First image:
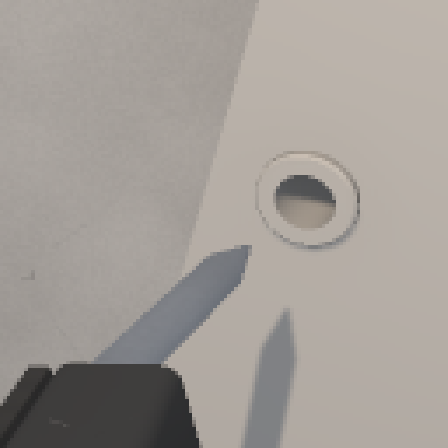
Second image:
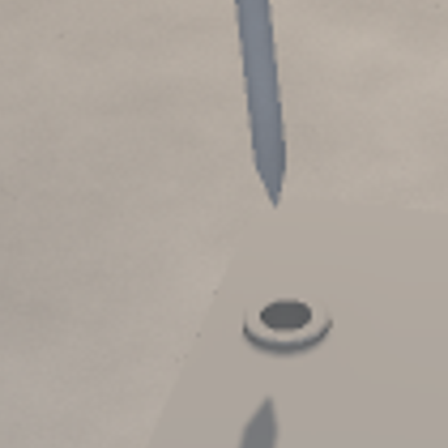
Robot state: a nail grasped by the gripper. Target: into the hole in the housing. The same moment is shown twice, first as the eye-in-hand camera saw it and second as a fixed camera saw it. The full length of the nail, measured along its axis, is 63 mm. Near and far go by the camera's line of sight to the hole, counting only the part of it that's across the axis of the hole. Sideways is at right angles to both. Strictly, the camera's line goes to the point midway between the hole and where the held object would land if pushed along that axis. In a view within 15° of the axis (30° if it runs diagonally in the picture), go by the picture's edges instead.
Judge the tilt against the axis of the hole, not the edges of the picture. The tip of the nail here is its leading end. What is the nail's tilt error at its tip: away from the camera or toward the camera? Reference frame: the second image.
The tip is off by 4.7° toward the camera.
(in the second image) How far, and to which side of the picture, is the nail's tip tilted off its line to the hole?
2.7° to the right
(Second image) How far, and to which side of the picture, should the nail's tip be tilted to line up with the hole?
2.7° to the left
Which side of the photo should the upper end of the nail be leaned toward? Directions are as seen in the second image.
The right.
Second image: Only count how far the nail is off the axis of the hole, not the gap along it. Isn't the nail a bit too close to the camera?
No
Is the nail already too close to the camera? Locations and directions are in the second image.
No
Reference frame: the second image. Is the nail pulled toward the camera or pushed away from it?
pushed
